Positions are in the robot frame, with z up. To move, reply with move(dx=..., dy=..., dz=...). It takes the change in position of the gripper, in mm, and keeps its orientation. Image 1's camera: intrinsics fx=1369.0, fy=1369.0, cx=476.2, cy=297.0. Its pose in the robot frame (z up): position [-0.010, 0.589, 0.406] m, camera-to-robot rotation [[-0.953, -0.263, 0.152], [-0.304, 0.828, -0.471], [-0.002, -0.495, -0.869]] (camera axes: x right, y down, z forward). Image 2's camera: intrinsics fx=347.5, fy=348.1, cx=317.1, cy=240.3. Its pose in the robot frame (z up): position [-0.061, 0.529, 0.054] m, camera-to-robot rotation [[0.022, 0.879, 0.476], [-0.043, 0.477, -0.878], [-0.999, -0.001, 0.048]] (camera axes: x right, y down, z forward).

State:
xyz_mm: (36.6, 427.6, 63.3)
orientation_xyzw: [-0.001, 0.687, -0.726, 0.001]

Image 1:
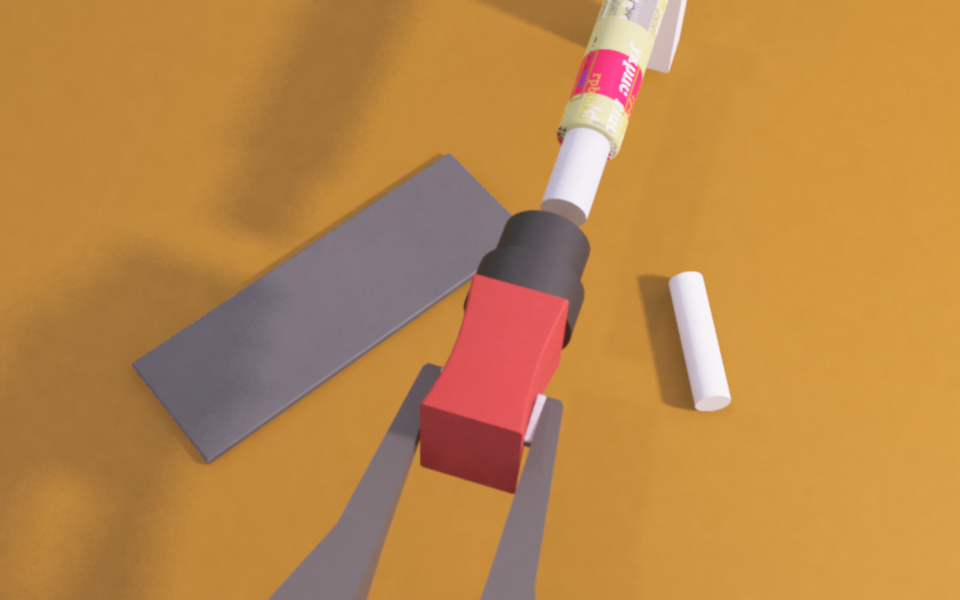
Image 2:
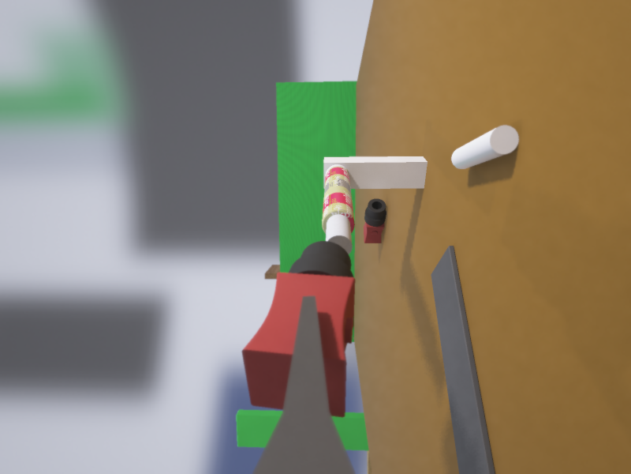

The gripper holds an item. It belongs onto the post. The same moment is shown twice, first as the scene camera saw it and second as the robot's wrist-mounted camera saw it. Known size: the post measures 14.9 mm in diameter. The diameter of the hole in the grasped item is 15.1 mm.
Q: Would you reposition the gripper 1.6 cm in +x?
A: move(dx=16.0, dy=0.0, dz=0.0)
